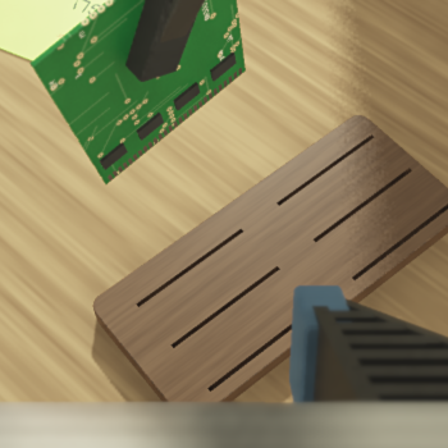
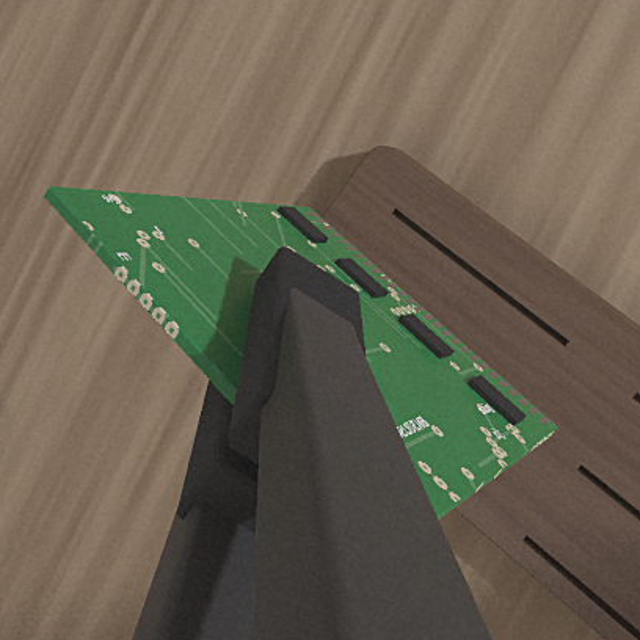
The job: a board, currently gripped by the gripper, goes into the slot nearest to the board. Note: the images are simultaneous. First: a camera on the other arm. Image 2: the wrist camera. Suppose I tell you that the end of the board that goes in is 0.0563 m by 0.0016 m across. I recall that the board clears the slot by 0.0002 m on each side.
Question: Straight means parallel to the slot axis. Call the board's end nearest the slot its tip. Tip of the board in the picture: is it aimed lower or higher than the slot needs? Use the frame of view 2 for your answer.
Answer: lower

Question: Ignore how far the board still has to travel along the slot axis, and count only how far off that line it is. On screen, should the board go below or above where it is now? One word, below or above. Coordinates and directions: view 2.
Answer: below

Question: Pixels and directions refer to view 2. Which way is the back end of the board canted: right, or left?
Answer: It's canted left.
